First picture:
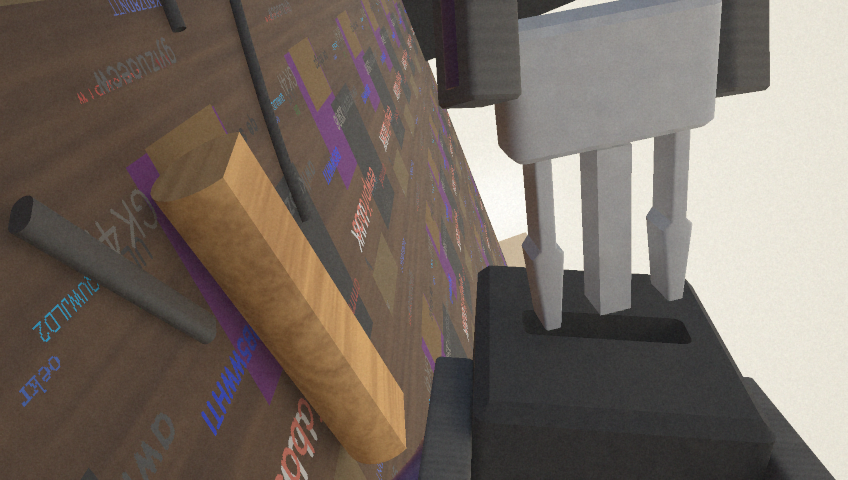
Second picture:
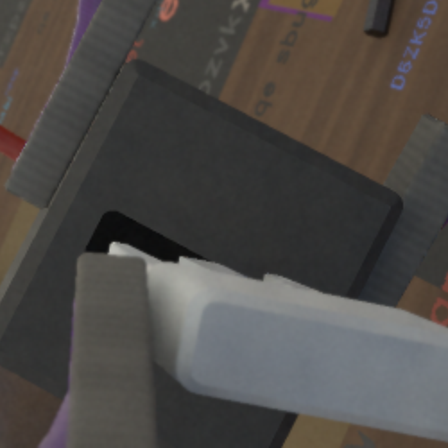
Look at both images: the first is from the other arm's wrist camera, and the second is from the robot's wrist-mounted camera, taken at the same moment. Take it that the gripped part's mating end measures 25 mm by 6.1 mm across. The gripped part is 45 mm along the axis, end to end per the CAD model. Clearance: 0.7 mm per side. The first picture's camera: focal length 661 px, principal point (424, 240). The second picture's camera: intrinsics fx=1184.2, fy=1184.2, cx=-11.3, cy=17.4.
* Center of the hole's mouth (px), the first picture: (604, 326)
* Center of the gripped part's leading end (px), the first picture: (607, 303)
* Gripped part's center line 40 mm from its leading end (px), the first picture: (603, 51)
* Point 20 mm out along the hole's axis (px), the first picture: (622, 213)
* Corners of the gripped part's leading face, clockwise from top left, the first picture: (533, 309), (664, 278), (683, 297), (546, 330)
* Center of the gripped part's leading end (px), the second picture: (193, 283)
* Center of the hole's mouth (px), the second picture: (185, 280)
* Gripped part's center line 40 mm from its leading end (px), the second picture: (321, 355)
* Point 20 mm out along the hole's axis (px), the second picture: (206, 307)
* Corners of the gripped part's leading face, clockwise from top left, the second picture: (111, 241), (283, 276), (274, 325), (101, 290)
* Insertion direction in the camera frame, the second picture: [0.05, 0.07, 1.00]
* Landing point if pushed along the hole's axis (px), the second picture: (189, 278)
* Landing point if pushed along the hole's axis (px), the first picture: (603, 327)
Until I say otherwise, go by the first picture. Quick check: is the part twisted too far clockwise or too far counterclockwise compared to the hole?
counterclockwise
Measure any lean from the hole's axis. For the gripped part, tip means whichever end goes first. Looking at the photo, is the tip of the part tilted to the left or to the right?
To the right.
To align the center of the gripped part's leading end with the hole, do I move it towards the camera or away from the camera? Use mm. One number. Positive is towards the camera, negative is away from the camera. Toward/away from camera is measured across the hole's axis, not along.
-0.5
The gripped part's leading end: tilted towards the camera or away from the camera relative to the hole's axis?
Away
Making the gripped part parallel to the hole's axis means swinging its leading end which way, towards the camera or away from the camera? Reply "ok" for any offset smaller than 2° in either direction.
Towards
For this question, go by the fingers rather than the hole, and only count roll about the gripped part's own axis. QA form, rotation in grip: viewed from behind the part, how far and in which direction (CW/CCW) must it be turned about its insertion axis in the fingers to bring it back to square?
9° CCW
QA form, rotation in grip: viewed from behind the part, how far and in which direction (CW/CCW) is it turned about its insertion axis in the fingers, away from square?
9° CW
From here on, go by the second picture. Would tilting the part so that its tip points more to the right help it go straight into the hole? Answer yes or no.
yes
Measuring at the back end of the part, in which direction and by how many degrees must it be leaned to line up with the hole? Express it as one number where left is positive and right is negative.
+10°
